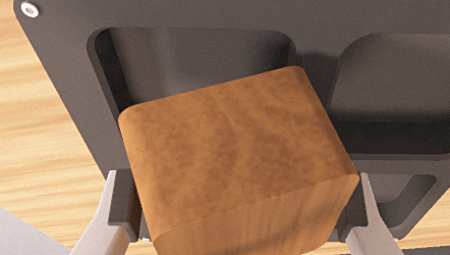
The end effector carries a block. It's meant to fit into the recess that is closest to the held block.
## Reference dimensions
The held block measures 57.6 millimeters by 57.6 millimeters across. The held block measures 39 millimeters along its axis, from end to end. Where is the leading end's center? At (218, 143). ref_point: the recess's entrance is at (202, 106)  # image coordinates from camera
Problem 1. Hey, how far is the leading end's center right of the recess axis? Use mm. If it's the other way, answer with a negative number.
6.3

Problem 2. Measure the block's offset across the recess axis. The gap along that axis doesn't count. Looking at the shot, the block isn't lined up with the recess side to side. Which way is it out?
Right

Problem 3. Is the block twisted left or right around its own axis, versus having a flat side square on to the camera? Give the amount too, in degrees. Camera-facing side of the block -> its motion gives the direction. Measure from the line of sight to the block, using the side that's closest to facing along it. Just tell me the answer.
9.8° right

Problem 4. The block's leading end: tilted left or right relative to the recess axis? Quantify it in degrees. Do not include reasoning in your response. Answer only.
19.3° left

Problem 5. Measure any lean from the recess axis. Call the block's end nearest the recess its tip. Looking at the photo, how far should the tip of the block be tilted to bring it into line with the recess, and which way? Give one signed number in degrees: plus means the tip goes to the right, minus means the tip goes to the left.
19.3°

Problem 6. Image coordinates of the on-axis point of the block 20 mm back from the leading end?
(237, 192)

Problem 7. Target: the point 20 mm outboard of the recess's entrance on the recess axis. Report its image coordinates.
(199, 152)

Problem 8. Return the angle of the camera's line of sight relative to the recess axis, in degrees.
49.6

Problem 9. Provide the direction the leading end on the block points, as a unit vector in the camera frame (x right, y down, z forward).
[-0.34, -0.86, 0.37]

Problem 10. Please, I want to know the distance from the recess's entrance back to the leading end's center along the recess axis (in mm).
16.1

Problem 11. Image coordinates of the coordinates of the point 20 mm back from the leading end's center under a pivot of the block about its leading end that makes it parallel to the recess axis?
(216, 194)

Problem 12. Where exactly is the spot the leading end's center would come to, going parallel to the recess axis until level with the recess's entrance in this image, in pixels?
(219, 106)

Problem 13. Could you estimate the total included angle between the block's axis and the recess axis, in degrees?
19.3
